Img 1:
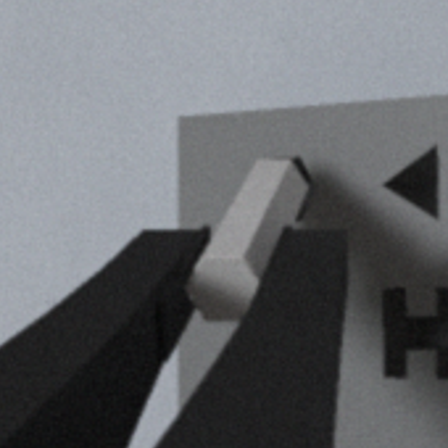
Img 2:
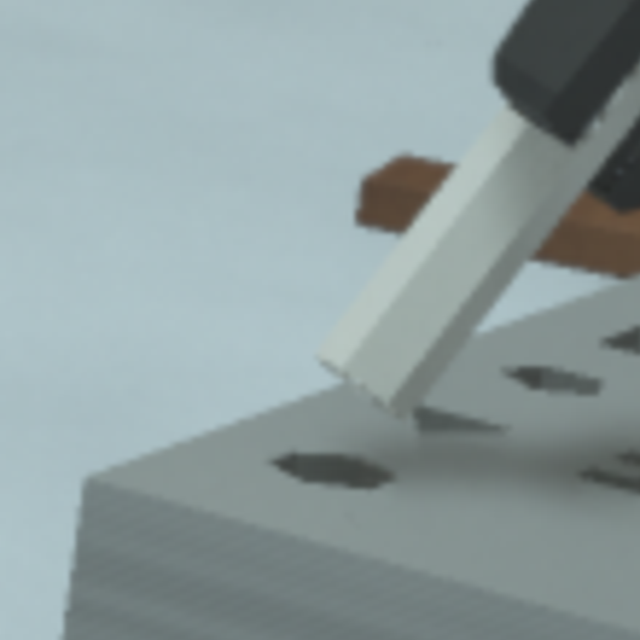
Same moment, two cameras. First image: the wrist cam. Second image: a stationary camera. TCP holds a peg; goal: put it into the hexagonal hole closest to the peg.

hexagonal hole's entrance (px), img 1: (285, 190)
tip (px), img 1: (275, 186)
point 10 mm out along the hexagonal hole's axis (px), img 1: (235, 186)
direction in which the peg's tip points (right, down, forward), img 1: [0.00, -0.25, 0.97]
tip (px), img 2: (358, 390)
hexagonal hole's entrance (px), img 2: (332, 469)
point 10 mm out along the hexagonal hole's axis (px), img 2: (353, 332)
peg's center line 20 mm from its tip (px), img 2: (528, 166)
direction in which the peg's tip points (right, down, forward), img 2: [-0.61, 0.79, -0.07]
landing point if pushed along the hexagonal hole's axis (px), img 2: (347, 462)
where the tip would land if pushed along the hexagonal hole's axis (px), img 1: (301, 188)
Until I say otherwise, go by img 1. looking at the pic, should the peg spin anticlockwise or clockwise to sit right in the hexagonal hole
anticlockwise
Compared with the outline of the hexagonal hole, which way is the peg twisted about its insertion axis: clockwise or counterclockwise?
It's twisted clockwise.
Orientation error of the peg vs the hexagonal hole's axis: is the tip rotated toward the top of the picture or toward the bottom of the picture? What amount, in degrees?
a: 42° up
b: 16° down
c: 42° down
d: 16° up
d
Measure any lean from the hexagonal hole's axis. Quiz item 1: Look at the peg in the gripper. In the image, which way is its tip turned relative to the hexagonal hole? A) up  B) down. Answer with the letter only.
A
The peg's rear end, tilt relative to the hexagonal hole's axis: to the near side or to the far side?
near side
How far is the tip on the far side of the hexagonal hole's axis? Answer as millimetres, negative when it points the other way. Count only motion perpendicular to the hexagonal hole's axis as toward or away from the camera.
-2.5
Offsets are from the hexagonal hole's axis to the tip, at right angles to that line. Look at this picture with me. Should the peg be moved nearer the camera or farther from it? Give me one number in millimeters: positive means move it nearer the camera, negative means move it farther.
-2.5 mm
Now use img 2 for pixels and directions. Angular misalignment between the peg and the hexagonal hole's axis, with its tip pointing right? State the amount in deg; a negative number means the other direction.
-29
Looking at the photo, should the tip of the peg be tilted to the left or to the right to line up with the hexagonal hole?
To the right.
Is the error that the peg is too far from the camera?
Yes
